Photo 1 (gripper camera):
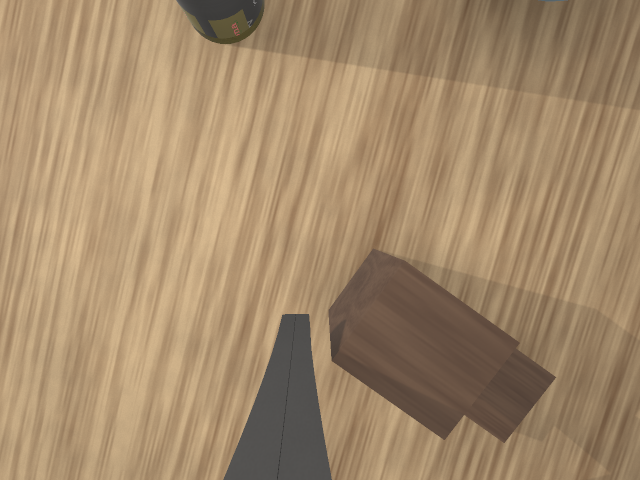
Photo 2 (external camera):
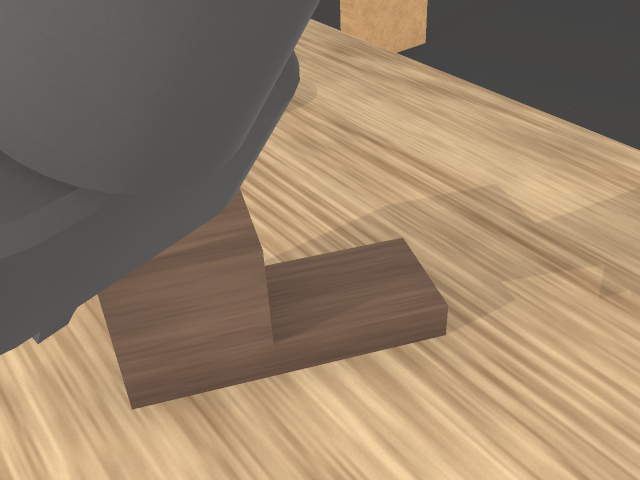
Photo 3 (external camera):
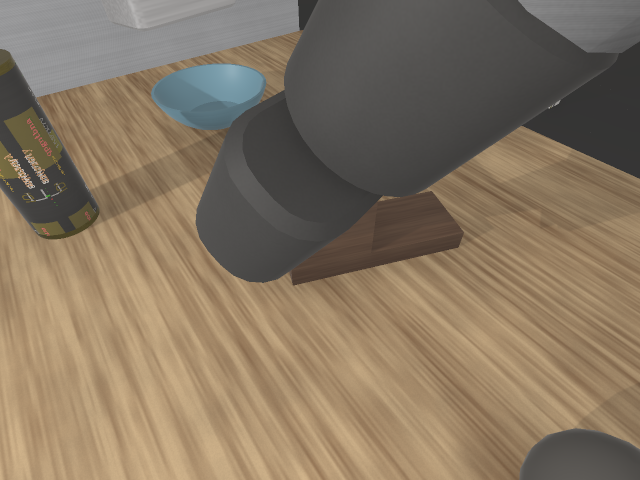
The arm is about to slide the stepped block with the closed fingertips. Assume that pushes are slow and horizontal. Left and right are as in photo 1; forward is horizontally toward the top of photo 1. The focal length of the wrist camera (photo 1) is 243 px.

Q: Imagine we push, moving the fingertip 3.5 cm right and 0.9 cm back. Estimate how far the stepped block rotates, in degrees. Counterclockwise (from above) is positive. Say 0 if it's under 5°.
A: 0
